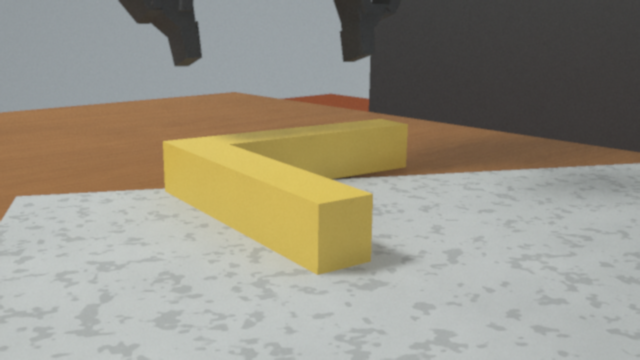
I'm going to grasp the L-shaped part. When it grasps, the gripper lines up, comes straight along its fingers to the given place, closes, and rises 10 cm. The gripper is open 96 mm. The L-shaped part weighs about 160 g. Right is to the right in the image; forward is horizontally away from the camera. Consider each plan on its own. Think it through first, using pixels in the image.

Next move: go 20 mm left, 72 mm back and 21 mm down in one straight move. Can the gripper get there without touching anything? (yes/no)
Path of the gripper's tip: (278, 60) to (224, 117)
Height above the table: 67 mm to 46 mm
Nothing is in the way.
Answer: yes

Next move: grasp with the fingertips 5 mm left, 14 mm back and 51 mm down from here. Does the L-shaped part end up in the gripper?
Open fingertips: (184, 163) and (343, 147)
Their height above the table: 17 mm
Way in: a finger hits the L-shaped part at (332, 126).
Answer: No

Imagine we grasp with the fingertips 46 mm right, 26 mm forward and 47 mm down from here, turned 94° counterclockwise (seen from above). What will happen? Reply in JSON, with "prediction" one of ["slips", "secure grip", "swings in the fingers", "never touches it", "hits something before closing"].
Open fingertips: (314, 124) and (409, 149)
Their height above the table: 21 mm
Way in: clear.
The fingers overlap it by 10 mm from their tips.
Width at the pads: 25 mm
Once gripped, the pads press on it head-on.
Weight: about 160 g
Center of mass: (284, 171)
The pads can hold that.
Answer: {"prediction": "secure grip"}

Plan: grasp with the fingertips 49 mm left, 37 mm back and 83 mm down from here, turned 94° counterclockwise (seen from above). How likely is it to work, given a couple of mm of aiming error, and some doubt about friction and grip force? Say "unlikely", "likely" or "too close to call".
Open fingertips: (150, 200) and (220, 248)
Their height above the table: -16 mm
Way in: a finger hits the L-shaped part at (212, 161).
Answer: unlikely

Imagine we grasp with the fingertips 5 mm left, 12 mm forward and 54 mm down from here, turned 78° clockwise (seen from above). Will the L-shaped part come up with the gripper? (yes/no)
Open fingertips: (227, 138) and (325, 165)
Their height above the table: 14 mm
Way in: clear.
The fingers overlap it by 17 mm from their tips.
Width at the pads: 27 mm
Once gripped, the pads press on it head-on.
Weight: about 160 g
Center of mass: (284, 171)
The pads can hold that.
Answer: yes

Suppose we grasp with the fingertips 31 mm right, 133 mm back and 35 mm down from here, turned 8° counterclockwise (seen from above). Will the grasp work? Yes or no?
Open fingertips: (228, 199) and (432, 164)
Their height above the table: 32 mm
Way in: clear.
Between the pads: nothing. They close 2 mm short of it.
Answer: No
